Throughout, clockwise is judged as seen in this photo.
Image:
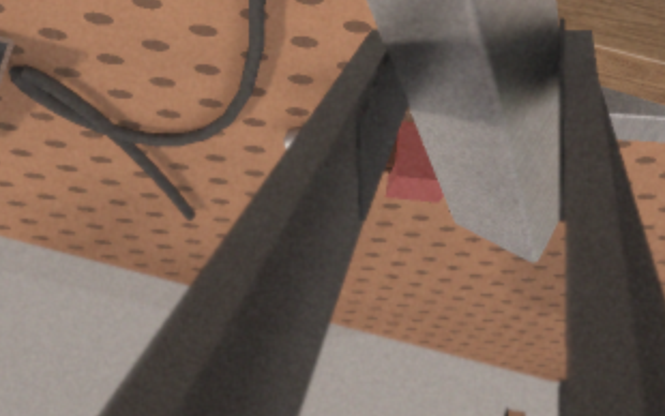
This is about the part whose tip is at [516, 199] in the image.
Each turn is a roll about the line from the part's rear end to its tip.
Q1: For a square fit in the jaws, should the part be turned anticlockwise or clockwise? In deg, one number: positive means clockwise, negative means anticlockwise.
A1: -27.4
